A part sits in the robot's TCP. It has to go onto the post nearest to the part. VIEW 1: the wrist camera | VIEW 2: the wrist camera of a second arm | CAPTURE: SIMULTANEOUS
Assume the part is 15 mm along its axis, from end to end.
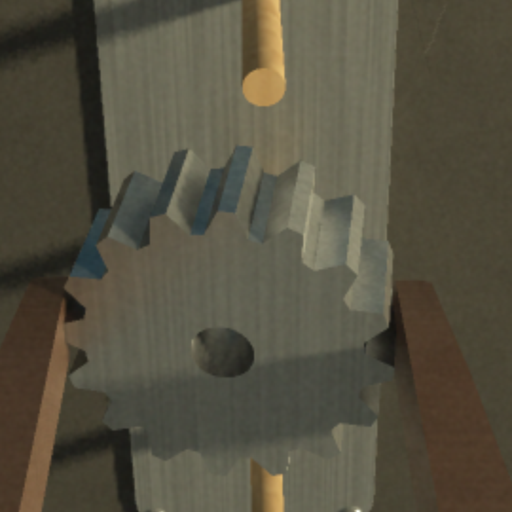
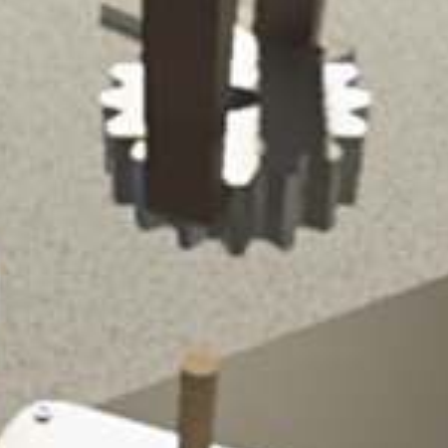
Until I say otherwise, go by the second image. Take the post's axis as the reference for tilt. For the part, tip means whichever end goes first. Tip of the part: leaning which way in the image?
Right

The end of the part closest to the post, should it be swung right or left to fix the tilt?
It should be swung left.

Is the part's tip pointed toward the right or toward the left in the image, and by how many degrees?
Toward the right, 2.5°

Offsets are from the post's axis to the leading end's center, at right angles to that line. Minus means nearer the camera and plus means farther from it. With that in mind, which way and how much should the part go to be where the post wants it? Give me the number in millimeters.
+5 mm

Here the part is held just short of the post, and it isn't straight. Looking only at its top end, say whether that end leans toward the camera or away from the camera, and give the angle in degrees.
Toward the camera, 8.2°

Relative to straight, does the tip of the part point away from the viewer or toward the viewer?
away

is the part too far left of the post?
no

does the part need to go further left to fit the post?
yes
